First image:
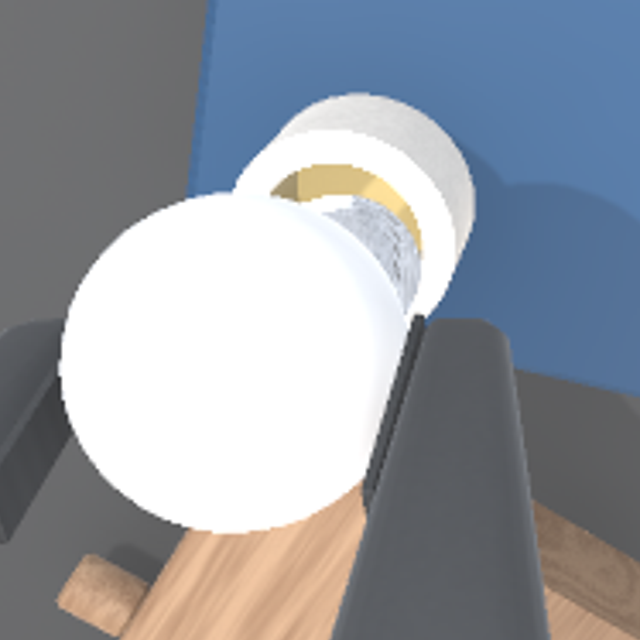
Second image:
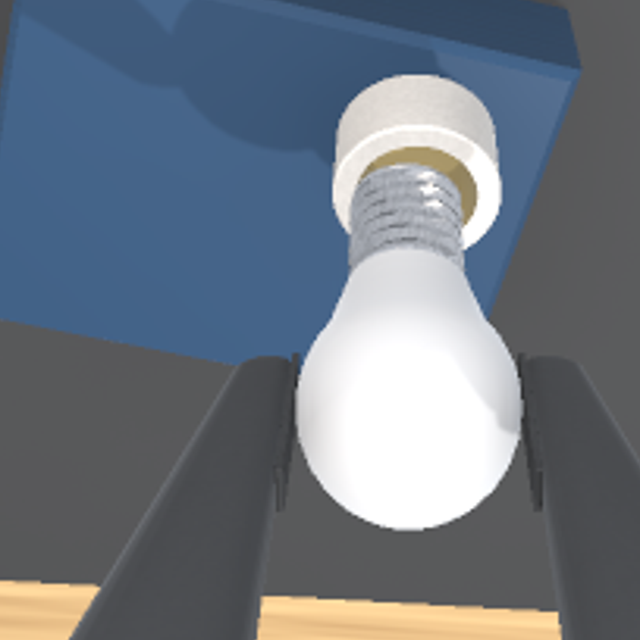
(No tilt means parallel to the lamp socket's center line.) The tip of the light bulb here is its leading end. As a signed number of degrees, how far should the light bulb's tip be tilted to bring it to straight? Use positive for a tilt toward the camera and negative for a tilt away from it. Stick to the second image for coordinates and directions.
-9.4°
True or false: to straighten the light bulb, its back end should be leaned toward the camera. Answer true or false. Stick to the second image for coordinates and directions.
true
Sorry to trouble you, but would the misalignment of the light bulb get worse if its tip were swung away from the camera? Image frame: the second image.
No
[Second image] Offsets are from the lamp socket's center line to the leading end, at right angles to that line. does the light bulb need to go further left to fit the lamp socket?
no
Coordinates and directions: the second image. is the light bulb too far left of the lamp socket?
yes
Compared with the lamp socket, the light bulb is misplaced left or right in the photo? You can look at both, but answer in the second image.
Left
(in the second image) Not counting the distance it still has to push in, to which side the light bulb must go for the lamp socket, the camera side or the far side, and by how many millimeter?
To the far side, 1 mm.
